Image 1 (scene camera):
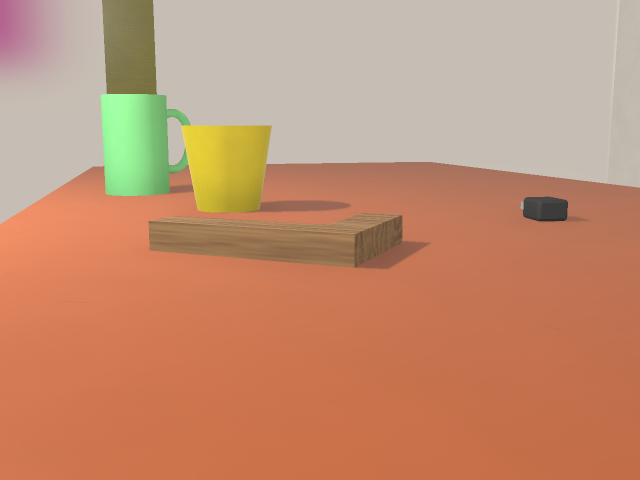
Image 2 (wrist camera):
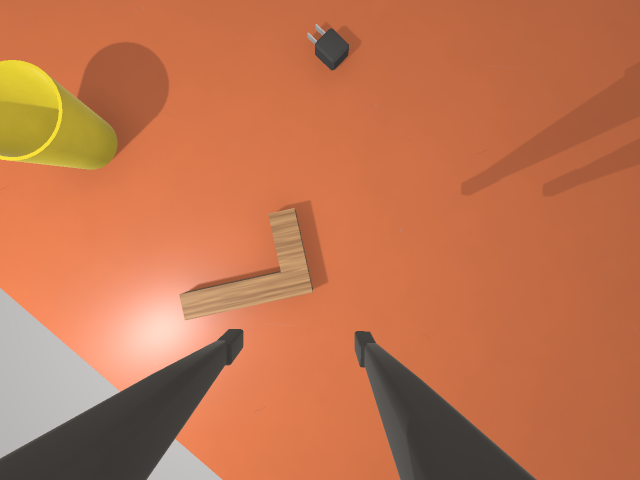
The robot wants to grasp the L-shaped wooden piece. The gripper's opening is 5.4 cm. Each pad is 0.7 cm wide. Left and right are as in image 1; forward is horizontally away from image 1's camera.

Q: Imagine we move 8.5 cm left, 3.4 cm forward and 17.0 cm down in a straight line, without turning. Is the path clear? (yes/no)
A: no
